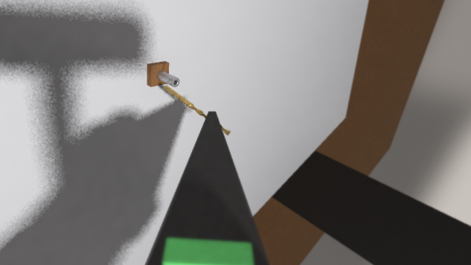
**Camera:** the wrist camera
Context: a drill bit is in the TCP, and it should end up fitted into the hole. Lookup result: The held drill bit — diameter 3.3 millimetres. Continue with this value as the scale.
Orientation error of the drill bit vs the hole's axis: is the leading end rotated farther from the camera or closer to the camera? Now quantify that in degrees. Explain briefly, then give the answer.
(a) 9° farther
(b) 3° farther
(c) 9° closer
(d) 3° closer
If it were straight, the drill bit would be seen about 42° from end-on
It's seen about 51° from end-on
Its back end leans 51 - 42 = 9° farther from the camera, so its leading end points closer to the camera
Answer: c
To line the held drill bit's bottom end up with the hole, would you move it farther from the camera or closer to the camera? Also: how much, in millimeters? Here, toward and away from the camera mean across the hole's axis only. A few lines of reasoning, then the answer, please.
Leading end at (165, 87), hole at (175, 82)
Gap along the axis ≈ 0.4 mm
Pushed straight in, it lands at (165, 87)
Its miss has a component of 7.7 px closer to the camera
Scale that way ≈ 1.04 px/mm
Offset = 7.7 / 1.04 = 7.4 mm
Answer: farther, 7.4 mm
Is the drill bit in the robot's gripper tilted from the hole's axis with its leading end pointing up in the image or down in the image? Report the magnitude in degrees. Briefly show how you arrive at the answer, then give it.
Leading end at (165, 87)
50 mm back along its center line: (216, 124)
If it were straight, that would be at (215, 113)
The difference has a component of 9.8 px down in the image
At about 1.66 px/mm, that's 9.8 / 1.66 = 5.9 mm
Its back end leans asin(5.9 / 50) = 7° that way, so its leading end points up in the image
Answer: up, 7°
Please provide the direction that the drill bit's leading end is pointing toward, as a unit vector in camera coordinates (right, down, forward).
[-0.67, -0.53, 0.52]
